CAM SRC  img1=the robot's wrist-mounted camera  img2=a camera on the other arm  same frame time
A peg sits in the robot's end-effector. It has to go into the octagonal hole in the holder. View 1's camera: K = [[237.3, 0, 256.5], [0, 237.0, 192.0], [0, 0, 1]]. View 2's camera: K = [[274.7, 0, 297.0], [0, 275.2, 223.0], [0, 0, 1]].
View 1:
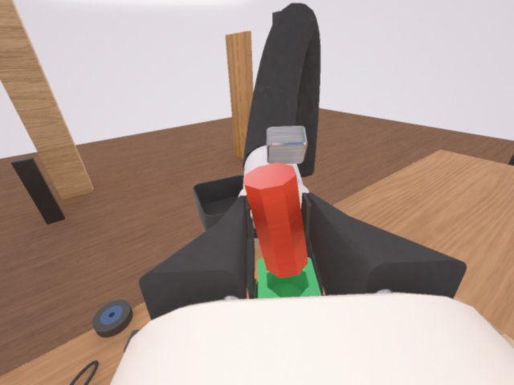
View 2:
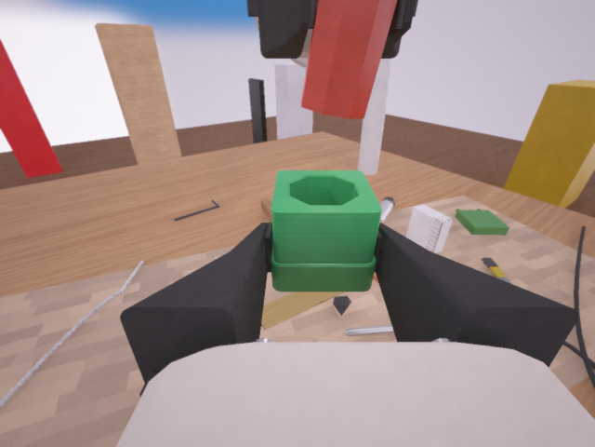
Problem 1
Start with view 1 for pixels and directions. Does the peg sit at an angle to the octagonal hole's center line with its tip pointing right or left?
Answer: right
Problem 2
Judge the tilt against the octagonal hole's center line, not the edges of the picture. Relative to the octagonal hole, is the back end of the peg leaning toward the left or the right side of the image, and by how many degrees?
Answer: Toward the left side, 9 degrees
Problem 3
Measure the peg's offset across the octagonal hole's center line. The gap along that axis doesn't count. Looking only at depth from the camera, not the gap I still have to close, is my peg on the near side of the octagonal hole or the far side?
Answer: It's on the near side.
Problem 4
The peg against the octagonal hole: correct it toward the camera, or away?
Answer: away
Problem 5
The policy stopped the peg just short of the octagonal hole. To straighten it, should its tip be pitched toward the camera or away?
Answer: Its tip should be pitched toward the camera.
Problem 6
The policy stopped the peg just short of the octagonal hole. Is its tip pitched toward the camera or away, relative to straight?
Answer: Its tip is pitched away from the camera.
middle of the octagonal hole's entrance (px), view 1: (287,279)
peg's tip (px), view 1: (286,260)
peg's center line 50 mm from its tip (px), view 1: (271,188)
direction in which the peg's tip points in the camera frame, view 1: [0.20, 0.85, 0.50]
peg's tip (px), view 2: (331,110)
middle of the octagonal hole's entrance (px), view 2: (322,188)
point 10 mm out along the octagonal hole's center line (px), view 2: (324,165)
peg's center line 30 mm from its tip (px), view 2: (352,16)
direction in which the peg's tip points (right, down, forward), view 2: [-0.17, 0.84, 0.51]
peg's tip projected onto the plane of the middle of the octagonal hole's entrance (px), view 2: (327,178)
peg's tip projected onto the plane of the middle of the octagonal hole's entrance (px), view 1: (284,291)
